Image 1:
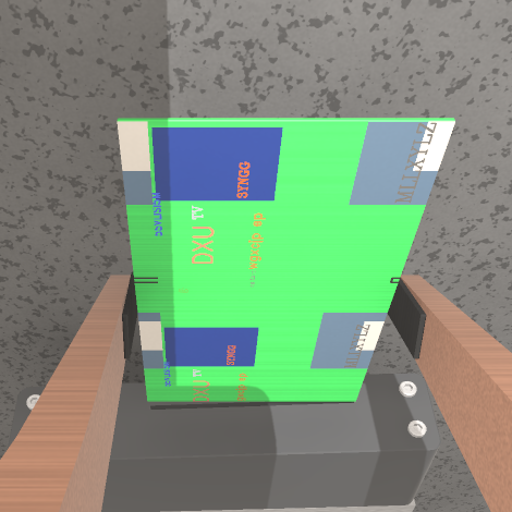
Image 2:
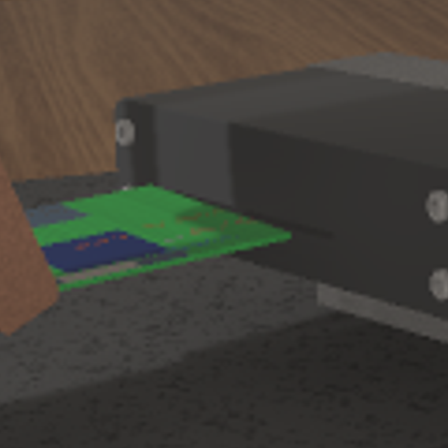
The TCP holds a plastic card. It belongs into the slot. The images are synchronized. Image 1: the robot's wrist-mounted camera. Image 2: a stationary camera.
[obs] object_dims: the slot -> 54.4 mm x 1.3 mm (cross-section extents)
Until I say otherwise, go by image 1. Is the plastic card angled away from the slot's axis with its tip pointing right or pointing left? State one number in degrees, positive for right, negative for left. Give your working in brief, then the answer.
Tip at [251, 400]
50 mm back along its center line: [267, 270]
If it were straight, that would be at [250, 275]
The difference has a component of 16.8 px right
At about 5.0 px/mm, that's 16.8 / 5.0 = 3.4 mm
Its rear end leans asin(3.4 / 50) = 4° that way, so its tip points left
So: -4

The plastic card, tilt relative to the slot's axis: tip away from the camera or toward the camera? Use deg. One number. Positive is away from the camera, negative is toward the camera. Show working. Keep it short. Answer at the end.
If it were straight, the plastic card would be seen about 29° from end-on
It's seen about 31° from end-on
Its rear end leans 31 - 29 = 2° away from the camera, so its tip points toward the camera
So: -2

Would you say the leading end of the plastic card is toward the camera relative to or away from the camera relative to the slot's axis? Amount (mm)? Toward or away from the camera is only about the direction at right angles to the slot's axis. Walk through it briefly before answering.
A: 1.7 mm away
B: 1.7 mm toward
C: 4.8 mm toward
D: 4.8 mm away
Image 1: tip at [251, 400], slot at [251, 404]
Image 2: tip at [218, 210], slot at [248, 214]
Let g be the gap along the axis, d the offset away from image 1's camera, and s the offset to the right in image 1
s ≈ 0.1 mm
In image 1 it looks 1.0 mm out along the axis: 0.49 g + 0.87 d = 1.0
In image 2 it looks 4.3 mm out along the axis: 0.89 g + 0.12 d + 0.43 s = 4.3
Solving: g = 5.0 mm, d = -1.7 mm
So: B

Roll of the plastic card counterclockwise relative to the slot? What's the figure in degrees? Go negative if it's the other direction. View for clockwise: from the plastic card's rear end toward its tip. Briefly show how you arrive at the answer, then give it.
Across its tip, its midline runs from [152, 400] to [350, 400]
Matched to the slot, that would run from [152, 400] to [350, 400]
So it's rolled about 0°
So: 0
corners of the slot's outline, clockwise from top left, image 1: [153, 405], [349, 398], [350, 402], [153, 409]
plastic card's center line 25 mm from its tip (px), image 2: [61, 244]
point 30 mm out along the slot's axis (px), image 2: [66, 252]
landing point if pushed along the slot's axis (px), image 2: [247, 204]
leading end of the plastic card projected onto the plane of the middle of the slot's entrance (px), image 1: [251, 409]
